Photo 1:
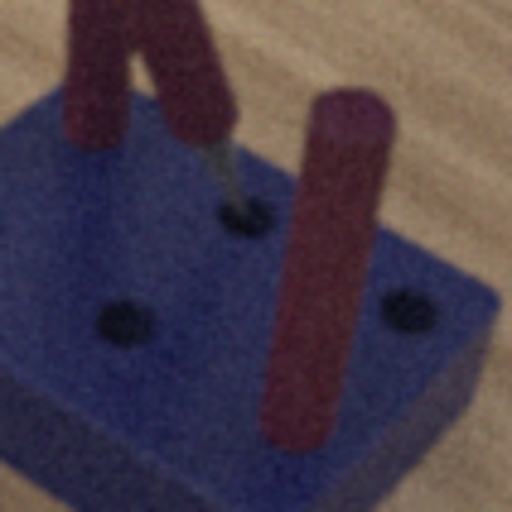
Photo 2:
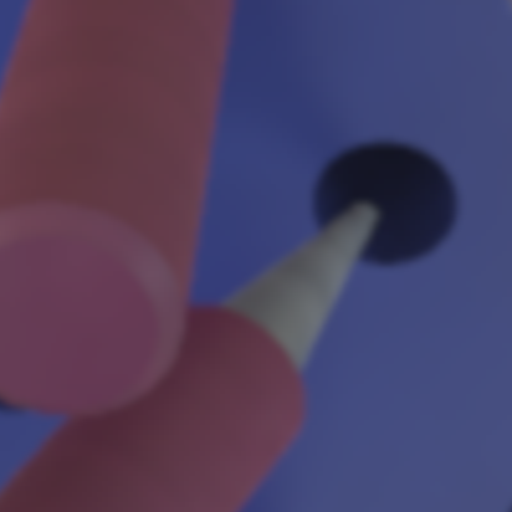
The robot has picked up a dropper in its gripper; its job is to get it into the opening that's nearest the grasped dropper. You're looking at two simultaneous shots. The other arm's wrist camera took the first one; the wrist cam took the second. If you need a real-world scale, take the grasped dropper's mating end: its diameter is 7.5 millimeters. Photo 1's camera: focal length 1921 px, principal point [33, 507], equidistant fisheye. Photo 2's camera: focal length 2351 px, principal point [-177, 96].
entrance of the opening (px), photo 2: [384, 204]
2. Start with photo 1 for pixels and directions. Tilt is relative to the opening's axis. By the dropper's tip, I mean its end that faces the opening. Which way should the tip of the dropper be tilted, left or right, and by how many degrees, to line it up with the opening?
Left, 18 degrees
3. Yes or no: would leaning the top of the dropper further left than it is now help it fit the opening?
no
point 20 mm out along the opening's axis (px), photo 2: [382, 365]
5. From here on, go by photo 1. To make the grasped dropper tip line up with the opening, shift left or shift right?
right
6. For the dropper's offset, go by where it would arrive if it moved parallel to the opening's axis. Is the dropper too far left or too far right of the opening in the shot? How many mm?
Left, 1.1 mm
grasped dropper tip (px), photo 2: [364, 214]
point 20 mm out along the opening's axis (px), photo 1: [260, 120]
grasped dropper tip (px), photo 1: [240, 211]
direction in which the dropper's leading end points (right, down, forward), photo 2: [0.54, -0.41, 0.73]
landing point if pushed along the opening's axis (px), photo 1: [239, 218]
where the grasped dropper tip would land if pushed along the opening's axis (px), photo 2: [365, 202]
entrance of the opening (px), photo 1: [247, 217]
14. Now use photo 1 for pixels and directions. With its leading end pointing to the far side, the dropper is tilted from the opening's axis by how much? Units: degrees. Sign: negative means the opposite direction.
+11
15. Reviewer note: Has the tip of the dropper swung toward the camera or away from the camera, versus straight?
The tip has swung 11° away from the camera.
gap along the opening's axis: 1.6 mm
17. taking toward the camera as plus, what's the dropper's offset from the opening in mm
+0.6 mm
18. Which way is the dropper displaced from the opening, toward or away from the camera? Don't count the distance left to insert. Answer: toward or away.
toward
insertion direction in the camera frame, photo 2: [0.21, -0.45, 0.87]
